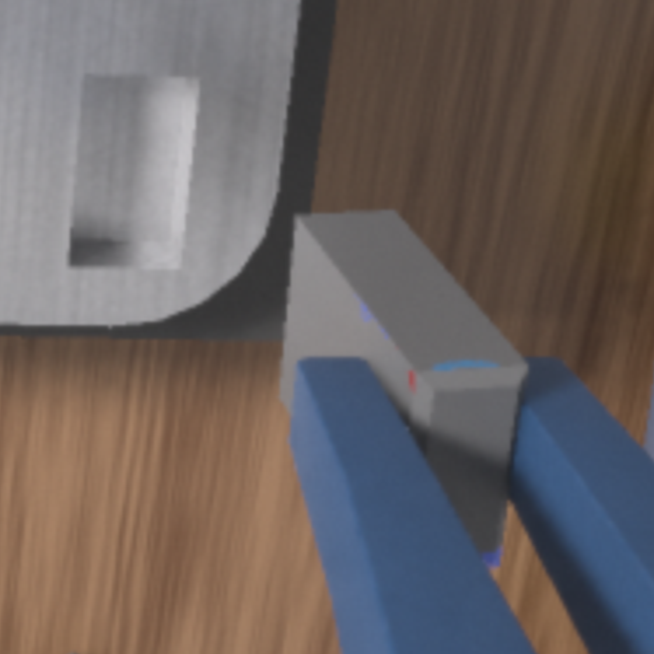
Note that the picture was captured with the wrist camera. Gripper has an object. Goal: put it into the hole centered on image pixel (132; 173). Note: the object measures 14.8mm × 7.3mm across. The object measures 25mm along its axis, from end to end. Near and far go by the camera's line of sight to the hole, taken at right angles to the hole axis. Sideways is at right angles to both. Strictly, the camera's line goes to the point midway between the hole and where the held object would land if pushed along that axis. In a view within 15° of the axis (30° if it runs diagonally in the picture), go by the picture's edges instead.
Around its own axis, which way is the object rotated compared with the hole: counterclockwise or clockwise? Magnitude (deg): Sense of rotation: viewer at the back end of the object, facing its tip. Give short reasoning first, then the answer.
Across its tip, its midline runs from [295, 301] to [367, 297]
Matched to the hole, that would run from [295, 300] to [367, 298]
So it's rolled about 2° counterclockwise
Answer: Counterclockwise, 2°
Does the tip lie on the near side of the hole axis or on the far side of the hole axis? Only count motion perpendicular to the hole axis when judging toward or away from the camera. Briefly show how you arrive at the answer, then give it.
Tip at [331, 299], hole at [132, 173]
Gap along the axis ≈ 16.9 mm
Pushed straight in, it lands at [282, 203]
Its miss has a component of 86.0 px to the far side
Scale that way ≈ 11.25 px/mm
Offset = 86.0 / 11.25 = 7.6 mm
Answer: Far side
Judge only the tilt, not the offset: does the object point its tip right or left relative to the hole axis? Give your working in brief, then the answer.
Tip at [331, 299]
20 mm back along its center line: [435, 440]
If it were straight, that would be at [403, 440]
The difference has a component of 29.8 px right
At about 15.76 px/mm, that's 29.8 / 15.76 = 1.9 mm
Its back end leans asin(1.9 / 20) = 5° that way, so its tip points left
Answer: Left
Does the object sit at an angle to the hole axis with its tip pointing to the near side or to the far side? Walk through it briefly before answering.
If it were straight, the object would be seen about 30° from end-on
It's seen about 34° from end-on
Its back end leans 34 - 30 = 4° to the far side, so its tip points to the near side
Answer: Near side
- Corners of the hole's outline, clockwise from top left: [83, 74], [200, 76], [180, 269], [67, 266]
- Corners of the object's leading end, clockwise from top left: [303, 220], [376, 216], [358, 375], [287, 379]
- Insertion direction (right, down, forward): [-0.02, -0.38, 0.92]
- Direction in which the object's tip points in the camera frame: [-0.13, -0.38, 0.91]
